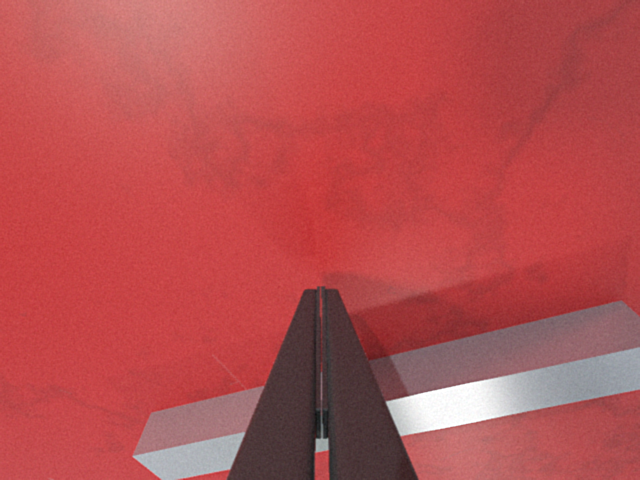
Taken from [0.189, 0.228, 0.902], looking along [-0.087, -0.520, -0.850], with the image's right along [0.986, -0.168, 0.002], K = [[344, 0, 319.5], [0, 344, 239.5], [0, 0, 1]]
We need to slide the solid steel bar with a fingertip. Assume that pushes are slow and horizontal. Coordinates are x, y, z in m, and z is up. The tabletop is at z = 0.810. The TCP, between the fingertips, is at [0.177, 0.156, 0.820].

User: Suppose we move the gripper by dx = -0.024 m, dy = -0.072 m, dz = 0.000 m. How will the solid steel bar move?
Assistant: It slides, and turns counterclockwise by about 15° (seen from above).
